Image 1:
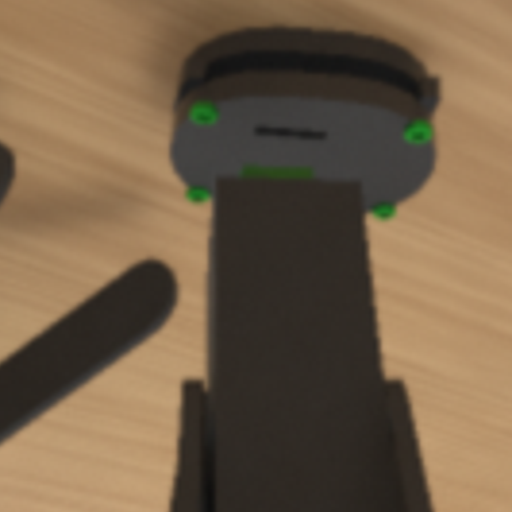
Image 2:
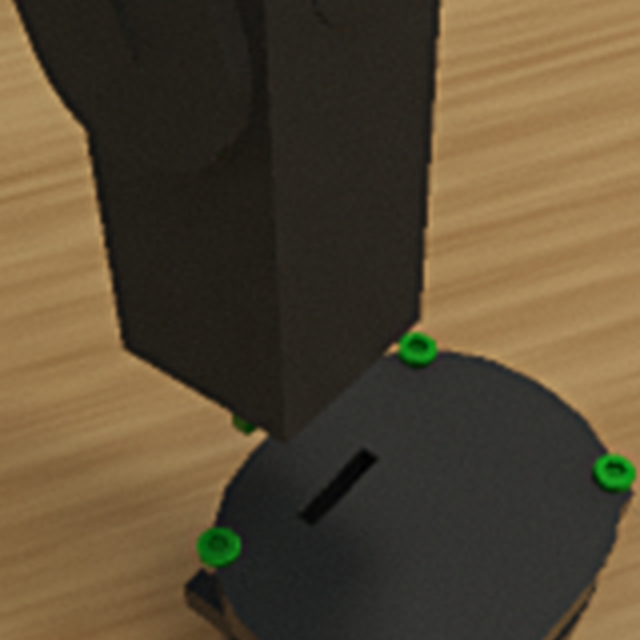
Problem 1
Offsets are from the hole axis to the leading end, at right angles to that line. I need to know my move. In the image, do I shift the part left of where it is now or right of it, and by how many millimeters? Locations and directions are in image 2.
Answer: Right of it, 6.8 mm
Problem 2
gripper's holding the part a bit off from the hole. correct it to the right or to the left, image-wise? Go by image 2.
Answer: to the right
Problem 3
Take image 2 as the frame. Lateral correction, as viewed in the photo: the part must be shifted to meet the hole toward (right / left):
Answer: Right
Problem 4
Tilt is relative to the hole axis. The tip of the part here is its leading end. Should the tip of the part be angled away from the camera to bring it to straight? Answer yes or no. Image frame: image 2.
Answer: yes
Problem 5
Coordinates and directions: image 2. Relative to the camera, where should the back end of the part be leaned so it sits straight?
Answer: Toward the camera
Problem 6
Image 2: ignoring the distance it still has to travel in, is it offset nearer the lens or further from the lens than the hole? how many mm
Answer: further from the lens, 2.0 mm
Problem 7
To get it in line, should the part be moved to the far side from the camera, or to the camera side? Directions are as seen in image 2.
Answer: To the camera side, 2.0 mm.
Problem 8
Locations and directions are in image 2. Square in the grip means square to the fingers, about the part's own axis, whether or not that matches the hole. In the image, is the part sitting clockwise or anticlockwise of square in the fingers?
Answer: clockwise
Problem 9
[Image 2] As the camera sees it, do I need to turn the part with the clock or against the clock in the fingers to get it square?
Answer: against
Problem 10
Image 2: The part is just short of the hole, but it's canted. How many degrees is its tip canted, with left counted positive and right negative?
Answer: -3°
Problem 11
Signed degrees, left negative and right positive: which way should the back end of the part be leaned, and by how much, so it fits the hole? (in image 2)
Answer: +3°
